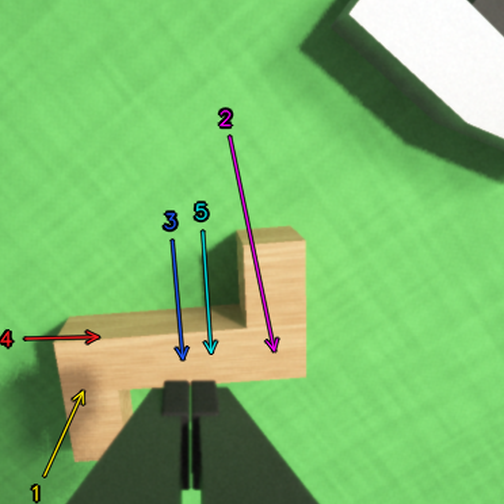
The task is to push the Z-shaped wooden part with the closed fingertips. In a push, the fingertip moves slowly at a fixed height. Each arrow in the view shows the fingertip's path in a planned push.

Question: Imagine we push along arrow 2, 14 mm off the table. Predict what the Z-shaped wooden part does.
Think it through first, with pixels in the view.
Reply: The push goes from [229, 136] to [274, 350].
In the view, it goes mostly down.
The center of mass is at [181, 345].
The push's line passes right of the center of mass.
Pushing down, right of the center of mass, turns it clockwise.
Answer: It slides, and turns clockwise by about 40° (seen from above).
